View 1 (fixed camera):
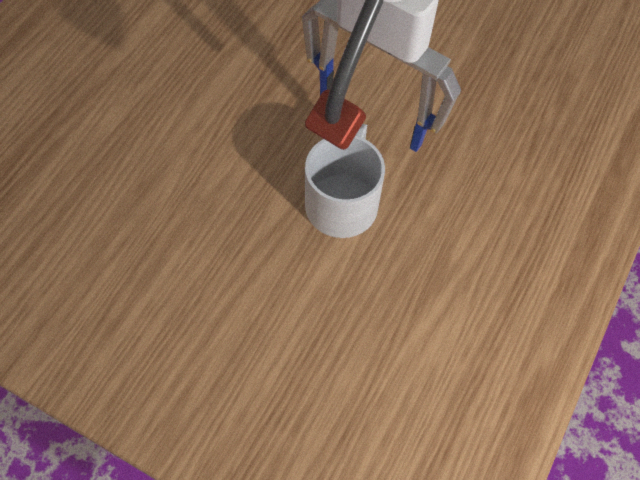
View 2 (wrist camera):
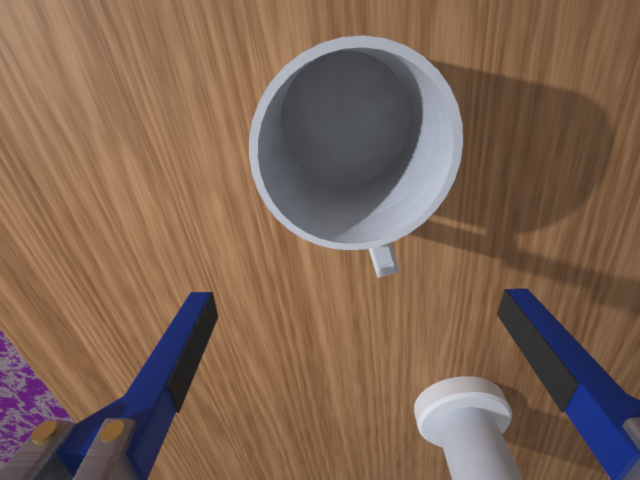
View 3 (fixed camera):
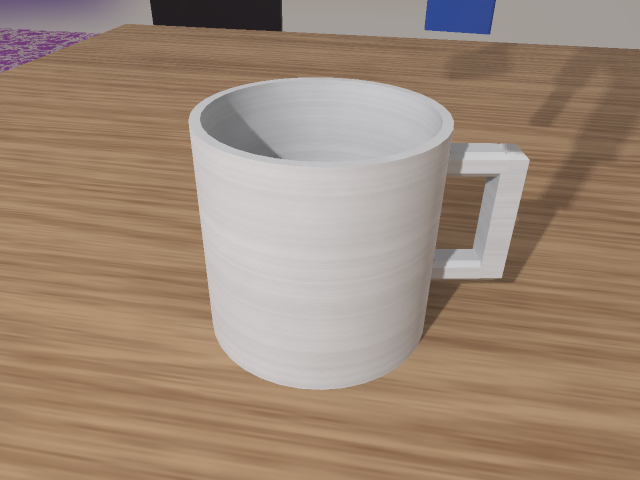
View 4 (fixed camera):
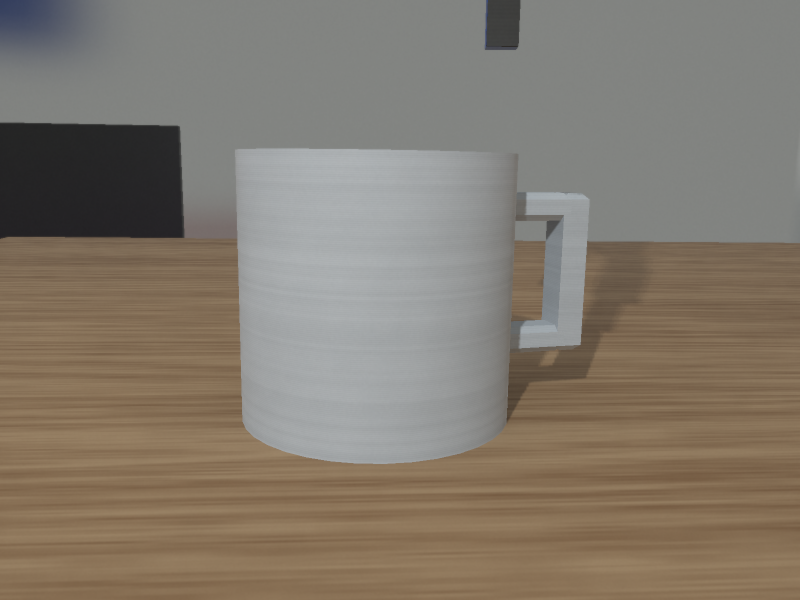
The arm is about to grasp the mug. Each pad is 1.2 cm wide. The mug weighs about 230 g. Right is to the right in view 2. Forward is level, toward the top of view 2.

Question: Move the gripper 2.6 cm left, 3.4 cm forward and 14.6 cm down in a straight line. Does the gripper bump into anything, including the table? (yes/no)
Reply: yes
